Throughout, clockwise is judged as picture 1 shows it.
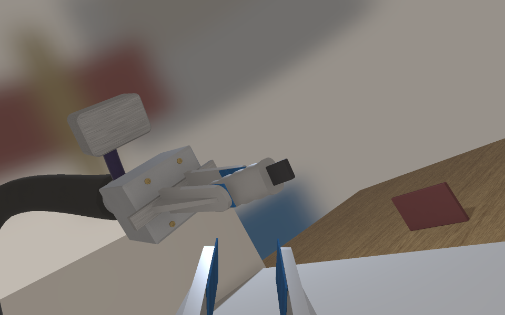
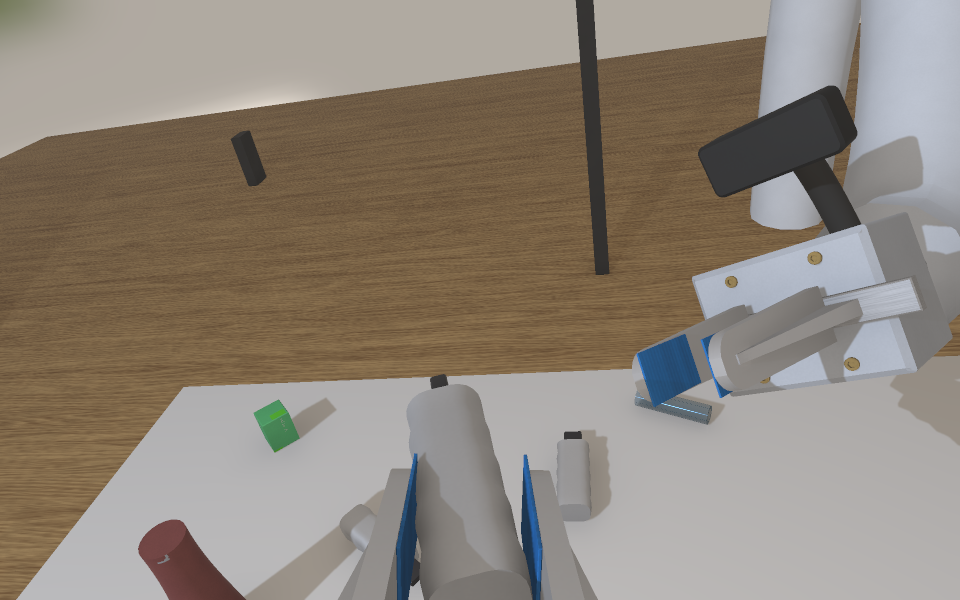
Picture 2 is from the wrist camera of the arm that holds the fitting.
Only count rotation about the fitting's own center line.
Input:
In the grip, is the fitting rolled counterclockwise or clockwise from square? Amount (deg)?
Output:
clockwise, 12°

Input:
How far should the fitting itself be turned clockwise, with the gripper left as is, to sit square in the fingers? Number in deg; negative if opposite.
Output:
-12
